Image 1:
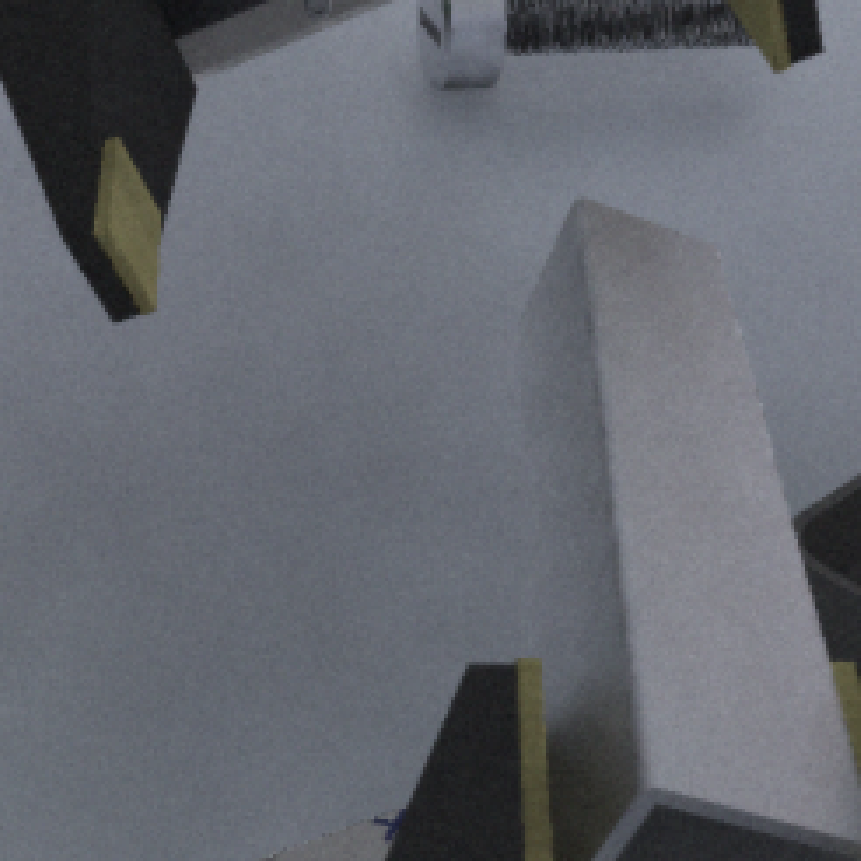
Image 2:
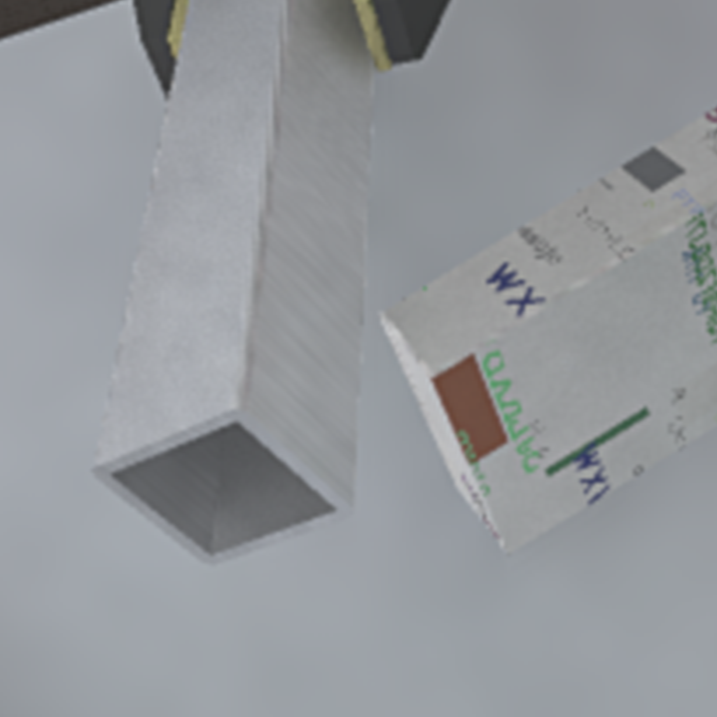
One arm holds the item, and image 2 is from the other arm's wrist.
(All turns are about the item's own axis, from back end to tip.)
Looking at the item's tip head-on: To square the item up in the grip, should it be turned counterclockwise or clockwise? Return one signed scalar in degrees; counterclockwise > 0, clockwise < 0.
-20

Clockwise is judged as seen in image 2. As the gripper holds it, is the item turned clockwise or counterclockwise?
Counterclockwise
